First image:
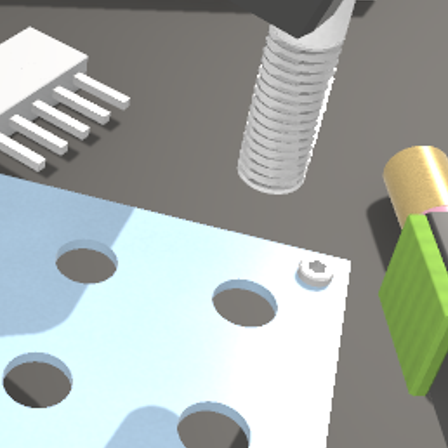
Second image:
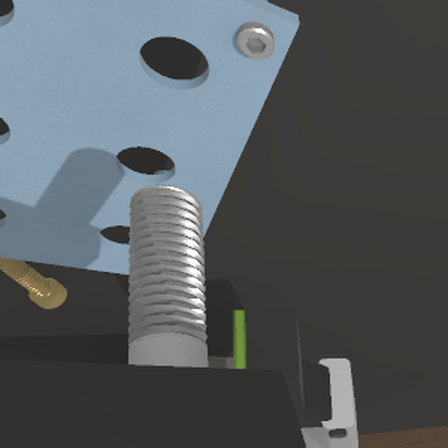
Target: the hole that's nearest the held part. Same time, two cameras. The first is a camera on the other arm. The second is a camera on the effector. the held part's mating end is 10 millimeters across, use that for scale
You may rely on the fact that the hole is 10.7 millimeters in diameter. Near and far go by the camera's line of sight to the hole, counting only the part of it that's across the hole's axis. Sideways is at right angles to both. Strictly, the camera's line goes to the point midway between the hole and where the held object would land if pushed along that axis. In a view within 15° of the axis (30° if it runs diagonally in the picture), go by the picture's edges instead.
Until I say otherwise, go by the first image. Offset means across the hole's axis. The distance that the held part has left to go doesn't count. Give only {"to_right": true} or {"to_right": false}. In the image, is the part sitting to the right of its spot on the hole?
{"to_right": false}

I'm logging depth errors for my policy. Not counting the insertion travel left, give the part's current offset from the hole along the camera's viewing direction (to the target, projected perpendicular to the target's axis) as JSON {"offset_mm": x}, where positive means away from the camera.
{"offset_mm": -1.5}
